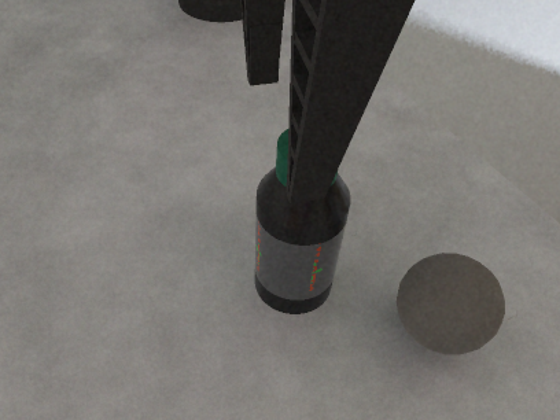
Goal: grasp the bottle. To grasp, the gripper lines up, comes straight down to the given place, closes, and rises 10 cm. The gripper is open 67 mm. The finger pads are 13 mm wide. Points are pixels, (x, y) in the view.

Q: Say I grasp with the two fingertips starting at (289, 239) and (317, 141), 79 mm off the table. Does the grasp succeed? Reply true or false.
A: true
